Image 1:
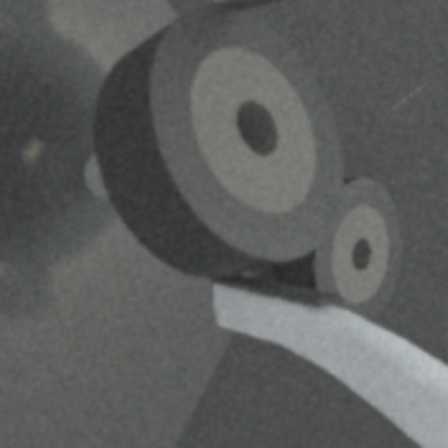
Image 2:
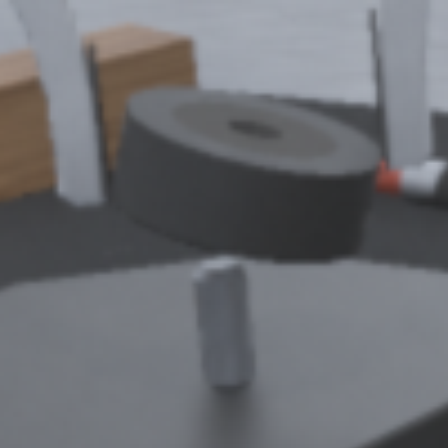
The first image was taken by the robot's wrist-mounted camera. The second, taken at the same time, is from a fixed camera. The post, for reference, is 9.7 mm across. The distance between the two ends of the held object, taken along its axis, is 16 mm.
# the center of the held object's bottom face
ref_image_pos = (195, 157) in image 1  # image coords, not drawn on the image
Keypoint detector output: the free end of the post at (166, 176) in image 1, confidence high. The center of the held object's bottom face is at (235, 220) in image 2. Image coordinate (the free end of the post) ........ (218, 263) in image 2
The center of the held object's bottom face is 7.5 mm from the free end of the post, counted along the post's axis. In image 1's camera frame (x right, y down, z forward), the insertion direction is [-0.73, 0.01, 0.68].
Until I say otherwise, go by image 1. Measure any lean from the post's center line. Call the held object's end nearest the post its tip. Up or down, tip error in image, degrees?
Down 18°

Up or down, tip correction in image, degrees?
Up 18°

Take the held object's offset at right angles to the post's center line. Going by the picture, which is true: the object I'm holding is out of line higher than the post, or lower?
higher

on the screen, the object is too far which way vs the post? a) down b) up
b

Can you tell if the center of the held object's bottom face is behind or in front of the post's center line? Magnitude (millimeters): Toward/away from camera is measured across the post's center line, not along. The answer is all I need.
0 mm
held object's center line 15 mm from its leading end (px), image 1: (252, 130)
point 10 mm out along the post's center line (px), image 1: (202, 178)
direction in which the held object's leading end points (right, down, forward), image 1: [-0.71, 0.31, 0.64]
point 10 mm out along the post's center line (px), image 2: (212, 207)
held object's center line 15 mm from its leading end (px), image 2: (253, 137)
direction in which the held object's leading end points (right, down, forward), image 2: [-0.19, 0.85, 0.49]
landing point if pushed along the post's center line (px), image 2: (239, 262)
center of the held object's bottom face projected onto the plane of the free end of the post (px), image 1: (168, 156)
